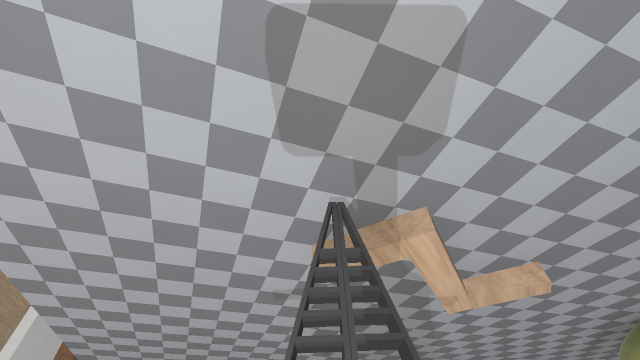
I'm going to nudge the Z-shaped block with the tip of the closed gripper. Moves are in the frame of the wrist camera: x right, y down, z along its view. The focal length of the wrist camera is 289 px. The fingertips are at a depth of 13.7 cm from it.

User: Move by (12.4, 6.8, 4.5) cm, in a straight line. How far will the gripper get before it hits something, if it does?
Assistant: About 3.4 cm
